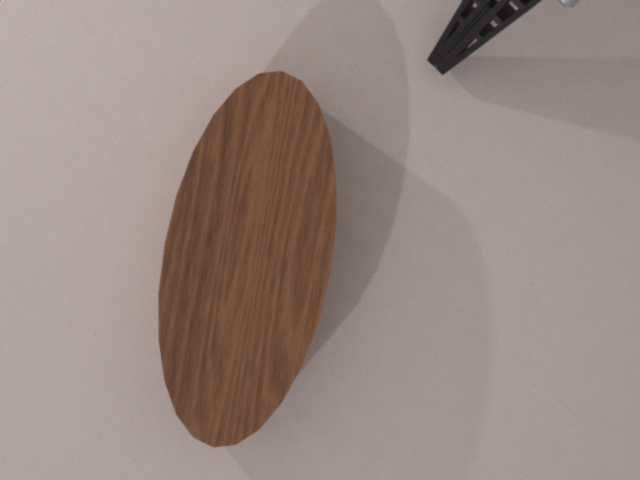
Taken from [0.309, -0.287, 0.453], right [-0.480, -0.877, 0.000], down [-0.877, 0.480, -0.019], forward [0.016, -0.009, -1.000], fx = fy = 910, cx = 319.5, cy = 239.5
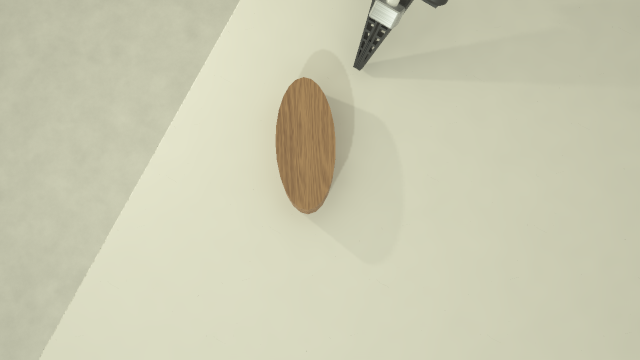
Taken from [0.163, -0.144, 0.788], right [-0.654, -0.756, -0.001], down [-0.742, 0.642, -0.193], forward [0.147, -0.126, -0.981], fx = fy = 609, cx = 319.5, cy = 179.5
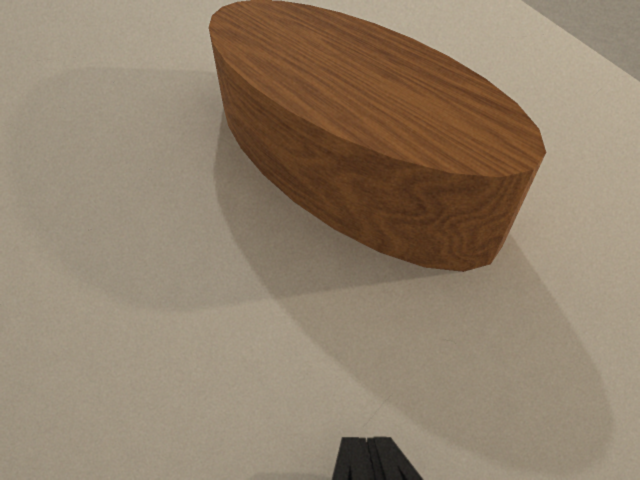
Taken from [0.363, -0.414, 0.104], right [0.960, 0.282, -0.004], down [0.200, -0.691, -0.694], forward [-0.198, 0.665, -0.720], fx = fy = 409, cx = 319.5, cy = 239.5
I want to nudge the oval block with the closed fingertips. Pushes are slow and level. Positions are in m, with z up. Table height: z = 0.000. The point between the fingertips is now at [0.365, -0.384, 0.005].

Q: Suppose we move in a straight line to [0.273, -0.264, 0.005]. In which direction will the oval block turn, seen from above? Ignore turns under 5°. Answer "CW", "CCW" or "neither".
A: neither
